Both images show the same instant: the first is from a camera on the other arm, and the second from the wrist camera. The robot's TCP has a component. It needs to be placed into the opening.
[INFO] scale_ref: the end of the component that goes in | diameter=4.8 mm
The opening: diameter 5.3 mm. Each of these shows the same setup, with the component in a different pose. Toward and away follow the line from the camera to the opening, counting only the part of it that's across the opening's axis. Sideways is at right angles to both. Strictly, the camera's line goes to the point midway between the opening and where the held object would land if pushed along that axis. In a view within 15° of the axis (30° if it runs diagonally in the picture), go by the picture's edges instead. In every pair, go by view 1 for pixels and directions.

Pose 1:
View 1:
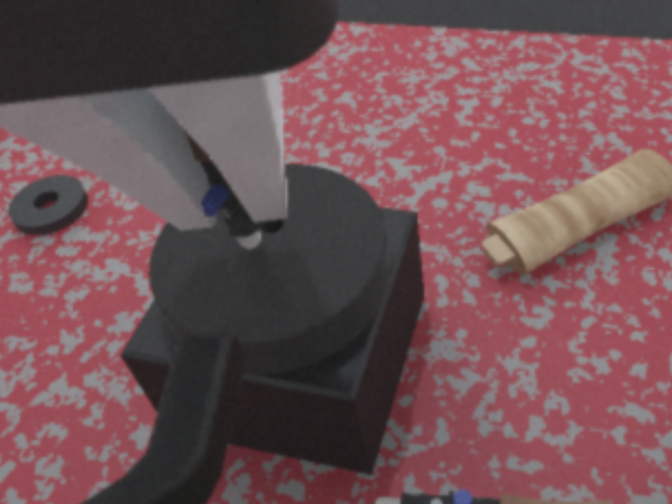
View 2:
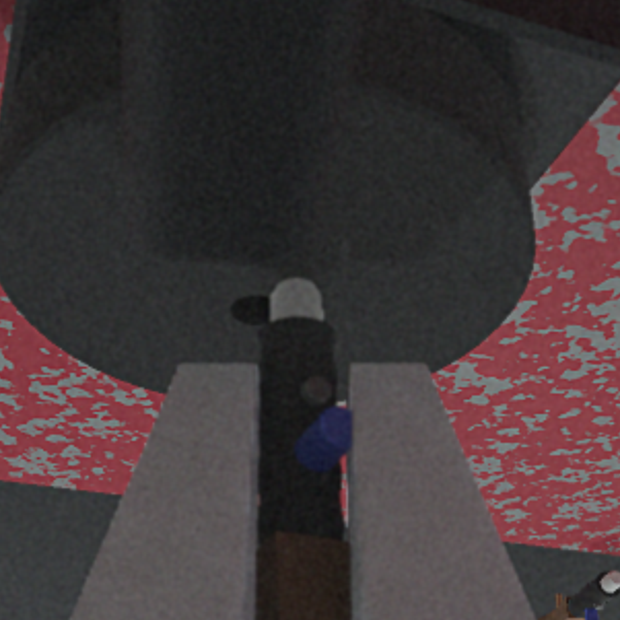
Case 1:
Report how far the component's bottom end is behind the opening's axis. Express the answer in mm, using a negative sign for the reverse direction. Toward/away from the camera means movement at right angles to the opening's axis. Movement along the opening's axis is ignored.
-5.0

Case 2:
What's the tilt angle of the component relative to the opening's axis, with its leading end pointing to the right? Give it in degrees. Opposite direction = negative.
1

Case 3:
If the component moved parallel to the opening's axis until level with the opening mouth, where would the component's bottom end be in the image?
(253, 247)

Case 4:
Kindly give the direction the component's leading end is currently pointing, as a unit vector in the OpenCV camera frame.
[0.08, 0.70, 0.71]

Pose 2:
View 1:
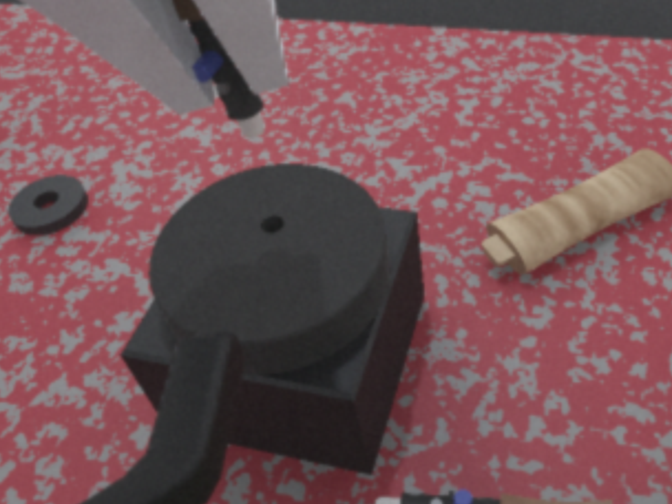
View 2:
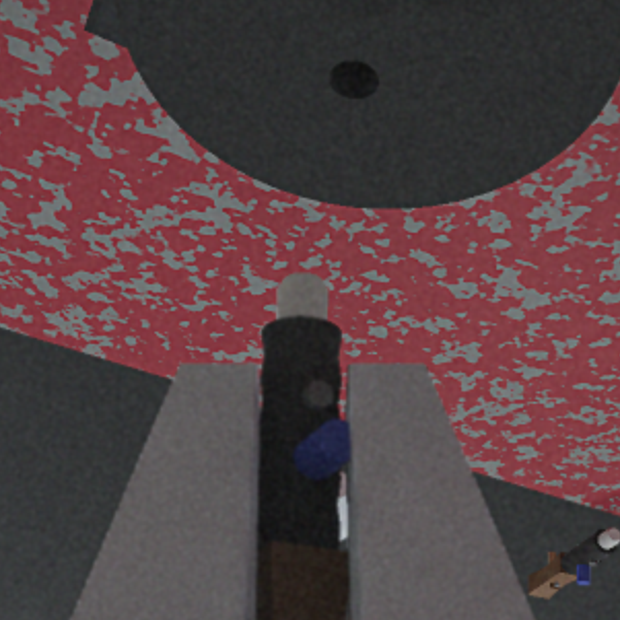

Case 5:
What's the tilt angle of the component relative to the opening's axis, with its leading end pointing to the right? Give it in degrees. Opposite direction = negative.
5

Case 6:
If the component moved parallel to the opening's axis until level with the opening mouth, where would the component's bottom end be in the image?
(281, 223)

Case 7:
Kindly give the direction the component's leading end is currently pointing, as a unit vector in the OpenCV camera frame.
[0.19, 0.75, 0.63]

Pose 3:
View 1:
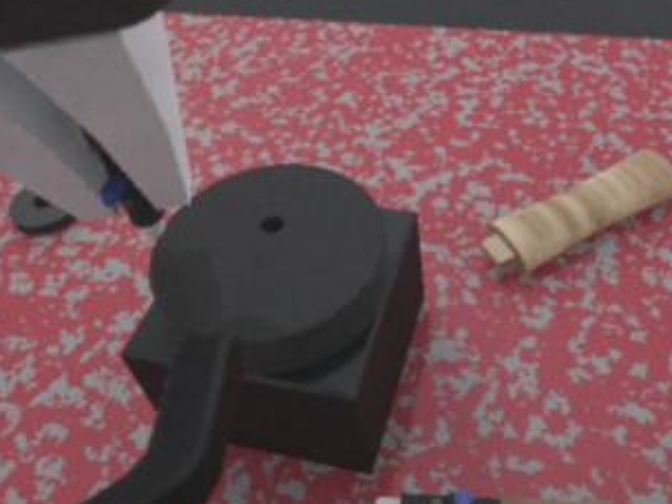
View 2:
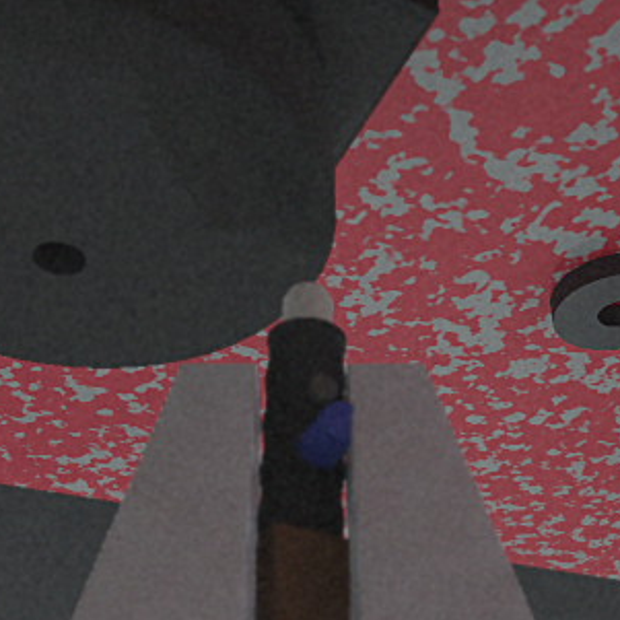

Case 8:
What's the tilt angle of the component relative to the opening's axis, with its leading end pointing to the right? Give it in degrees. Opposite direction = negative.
-1

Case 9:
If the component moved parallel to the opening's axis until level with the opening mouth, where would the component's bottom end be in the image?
(162, 246)

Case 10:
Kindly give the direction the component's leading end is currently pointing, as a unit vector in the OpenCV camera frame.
[0.03, 0.68, 0.73]

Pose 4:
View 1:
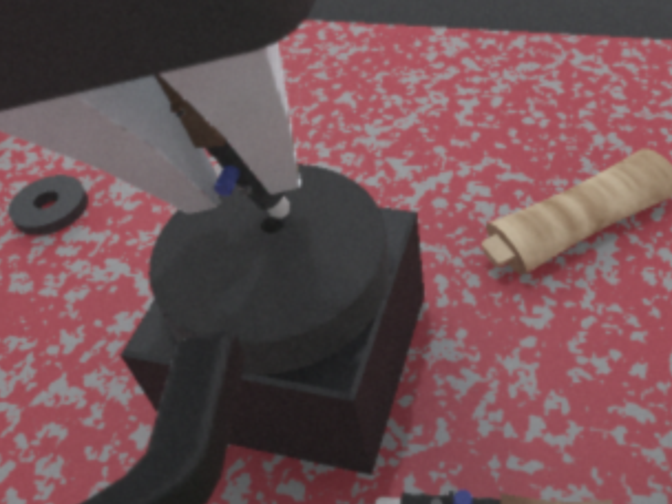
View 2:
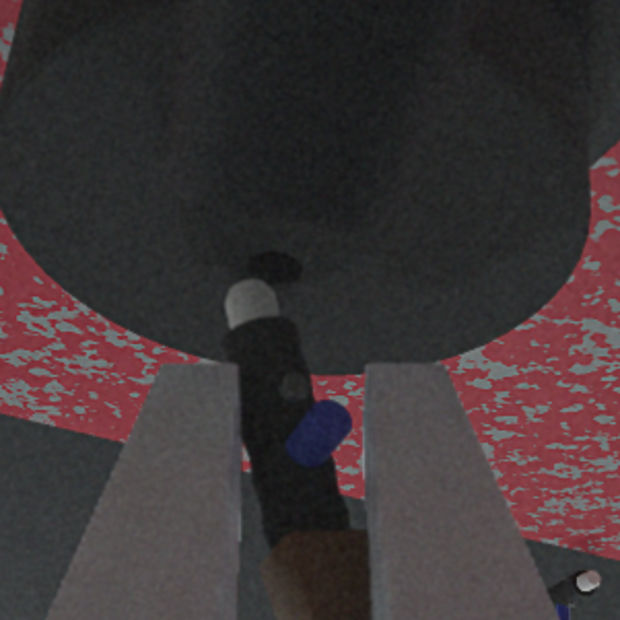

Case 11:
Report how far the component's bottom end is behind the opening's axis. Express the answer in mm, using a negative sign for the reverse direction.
2.0

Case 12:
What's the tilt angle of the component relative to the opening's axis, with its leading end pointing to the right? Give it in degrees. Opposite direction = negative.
18

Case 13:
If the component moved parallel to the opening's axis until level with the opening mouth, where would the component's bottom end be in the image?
(283, 214)

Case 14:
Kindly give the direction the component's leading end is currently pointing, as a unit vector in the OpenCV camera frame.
[0.37, 0.60, 0.71]
